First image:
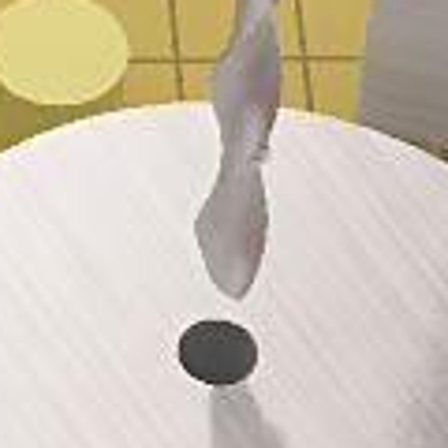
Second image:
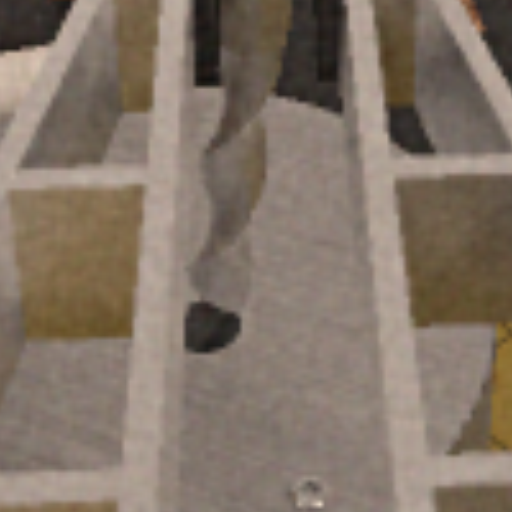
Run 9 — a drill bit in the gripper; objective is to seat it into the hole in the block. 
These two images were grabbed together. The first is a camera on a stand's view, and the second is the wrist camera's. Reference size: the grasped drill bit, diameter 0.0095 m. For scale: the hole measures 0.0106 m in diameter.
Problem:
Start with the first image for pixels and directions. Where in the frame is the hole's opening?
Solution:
(217, 352)
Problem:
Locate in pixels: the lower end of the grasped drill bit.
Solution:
(226, 276)
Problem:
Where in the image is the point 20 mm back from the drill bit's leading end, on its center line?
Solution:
(237, 158)
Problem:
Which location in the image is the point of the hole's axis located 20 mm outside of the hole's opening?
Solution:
(229, 259)
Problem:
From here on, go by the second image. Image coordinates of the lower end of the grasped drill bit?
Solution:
(216, 292)
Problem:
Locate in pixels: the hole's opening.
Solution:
(205, 326)
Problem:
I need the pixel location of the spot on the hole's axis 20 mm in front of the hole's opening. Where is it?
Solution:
(200, 224)
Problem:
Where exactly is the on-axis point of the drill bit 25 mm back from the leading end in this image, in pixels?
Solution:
(230, 180)
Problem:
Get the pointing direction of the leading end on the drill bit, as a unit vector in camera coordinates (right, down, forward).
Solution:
[-0.13, 0.78, 0.61]
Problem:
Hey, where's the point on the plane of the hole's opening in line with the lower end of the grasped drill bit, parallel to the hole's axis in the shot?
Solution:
(218, 345)
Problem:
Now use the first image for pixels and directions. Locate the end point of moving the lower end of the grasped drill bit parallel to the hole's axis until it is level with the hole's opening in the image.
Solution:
(220, 325)
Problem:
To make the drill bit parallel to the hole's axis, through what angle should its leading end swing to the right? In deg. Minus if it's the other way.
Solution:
-1
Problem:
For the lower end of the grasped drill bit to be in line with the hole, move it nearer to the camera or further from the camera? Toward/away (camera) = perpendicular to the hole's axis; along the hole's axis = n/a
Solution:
nearer
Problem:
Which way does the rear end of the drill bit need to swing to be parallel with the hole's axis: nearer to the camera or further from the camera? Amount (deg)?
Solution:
nearer, 11°
